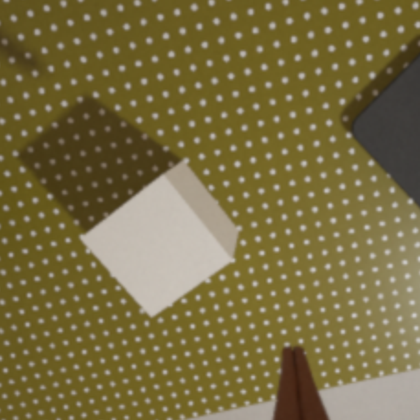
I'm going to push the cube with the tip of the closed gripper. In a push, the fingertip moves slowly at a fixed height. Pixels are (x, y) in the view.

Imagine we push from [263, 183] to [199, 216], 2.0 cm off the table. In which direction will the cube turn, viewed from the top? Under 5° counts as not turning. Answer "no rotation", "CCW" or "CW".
no rotation
